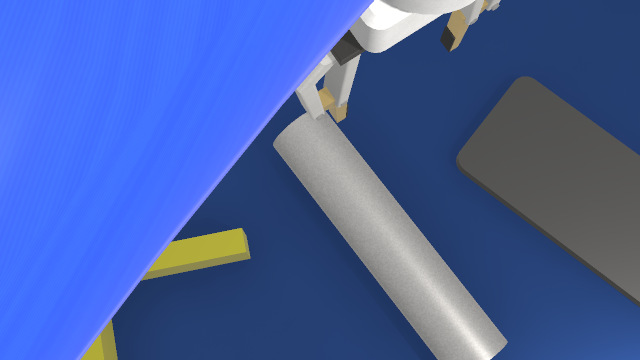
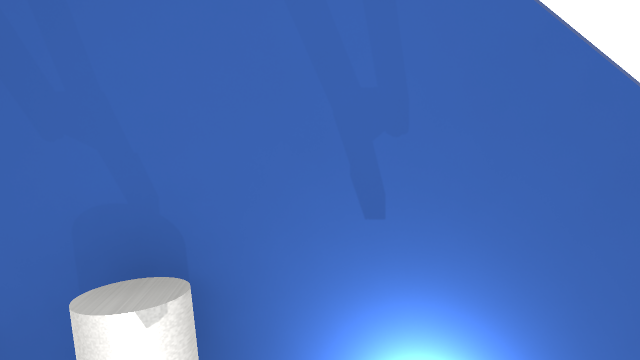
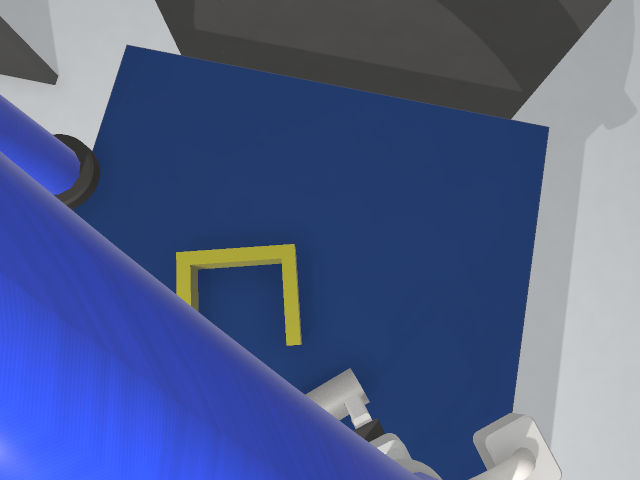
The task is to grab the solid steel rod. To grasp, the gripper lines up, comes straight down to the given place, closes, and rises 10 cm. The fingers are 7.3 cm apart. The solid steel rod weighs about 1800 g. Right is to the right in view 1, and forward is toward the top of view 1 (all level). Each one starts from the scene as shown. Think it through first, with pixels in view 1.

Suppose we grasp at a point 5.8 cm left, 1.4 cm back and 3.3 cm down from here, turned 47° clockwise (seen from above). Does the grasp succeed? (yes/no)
Open fingertips: (243, 102) and (355, 128)
Their height above the table: 2.4 cm
Way in: clear.
The fingers overlap it by 1.5 cm from their tips.
They only catch its edge, so the first finger pushes it aside.
Answer: no

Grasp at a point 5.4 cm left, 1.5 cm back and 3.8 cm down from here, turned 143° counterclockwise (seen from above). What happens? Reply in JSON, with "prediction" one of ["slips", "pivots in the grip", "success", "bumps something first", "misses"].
Open fingertips: (248, 115) and (362, 122)
Their height above the table: 1.9 cm
Way in: clear.
The fingers overlap it by 2.0 cm from their tips.
They meet a corner or a slope.
That's too steep for friction to hold.
Answer: {"prediction": "slips"}
